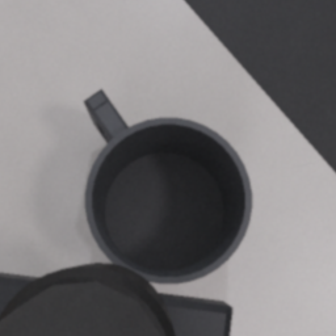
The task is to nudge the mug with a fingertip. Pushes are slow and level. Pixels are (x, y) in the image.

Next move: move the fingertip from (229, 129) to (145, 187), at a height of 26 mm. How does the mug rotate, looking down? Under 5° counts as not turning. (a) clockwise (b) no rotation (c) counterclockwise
c
